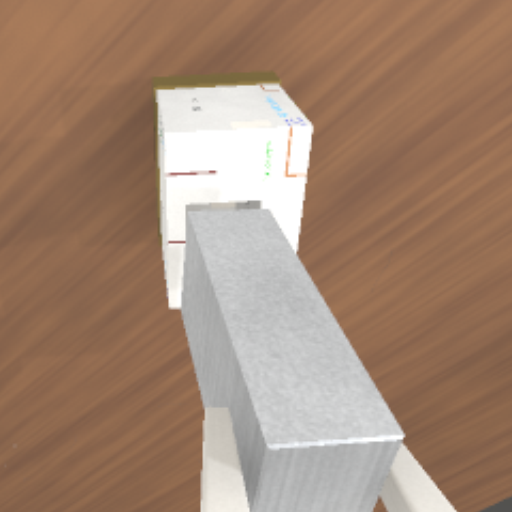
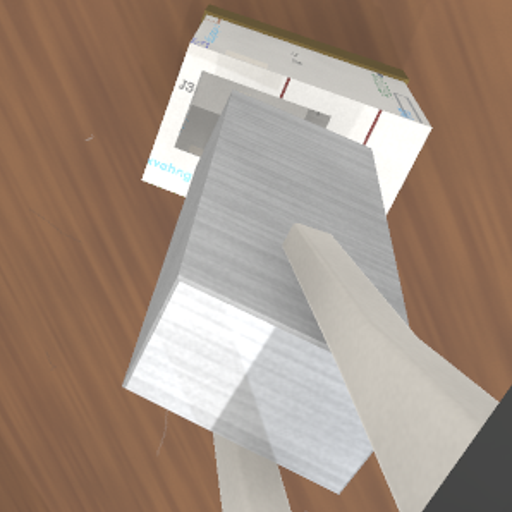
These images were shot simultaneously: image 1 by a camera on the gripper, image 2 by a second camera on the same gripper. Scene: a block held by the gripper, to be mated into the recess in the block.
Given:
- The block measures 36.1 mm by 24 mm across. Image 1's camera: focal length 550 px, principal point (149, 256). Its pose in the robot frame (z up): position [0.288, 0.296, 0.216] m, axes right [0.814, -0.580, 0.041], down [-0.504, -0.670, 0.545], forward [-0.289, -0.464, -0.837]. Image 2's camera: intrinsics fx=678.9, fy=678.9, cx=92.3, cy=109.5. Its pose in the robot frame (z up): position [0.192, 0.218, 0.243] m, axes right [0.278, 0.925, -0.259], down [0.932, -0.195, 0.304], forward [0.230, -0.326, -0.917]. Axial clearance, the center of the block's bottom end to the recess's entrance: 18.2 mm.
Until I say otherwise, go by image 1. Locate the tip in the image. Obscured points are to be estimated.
(222, 260)
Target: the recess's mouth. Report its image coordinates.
(221, 250)
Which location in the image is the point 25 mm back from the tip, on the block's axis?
(241, 312)
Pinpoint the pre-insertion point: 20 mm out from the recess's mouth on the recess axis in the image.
(231, 284)
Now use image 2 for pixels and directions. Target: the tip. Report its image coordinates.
(280, 157)
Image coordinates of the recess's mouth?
(249, 132)
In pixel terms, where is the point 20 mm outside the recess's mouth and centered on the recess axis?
(245, 158)
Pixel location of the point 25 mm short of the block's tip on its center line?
(276, 204)
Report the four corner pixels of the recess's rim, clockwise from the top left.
(202, 70), (331, 116), (296, 193), (173, 147)
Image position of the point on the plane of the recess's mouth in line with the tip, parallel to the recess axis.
(280, 133)
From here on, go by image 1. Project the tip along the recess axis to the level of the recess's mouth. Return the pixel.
(213, 230)
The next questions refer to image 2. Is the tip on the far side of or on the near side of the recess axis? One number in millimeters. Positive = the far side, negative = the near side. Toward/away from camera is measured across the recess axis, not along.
-1
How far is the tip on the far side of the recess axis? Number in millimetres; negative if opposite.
-1
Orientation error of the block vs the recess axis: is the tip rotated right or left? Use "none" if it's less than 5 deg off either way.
none
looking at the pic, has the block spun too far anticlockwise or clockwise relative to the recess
clockwise
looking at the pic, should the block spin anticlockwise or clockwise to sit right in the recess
anticlockwise
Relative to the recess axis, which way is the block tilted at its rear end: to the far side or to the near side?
Far side
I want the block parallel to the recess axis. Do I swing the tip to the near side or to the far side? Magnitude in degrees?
3 deg to the far side
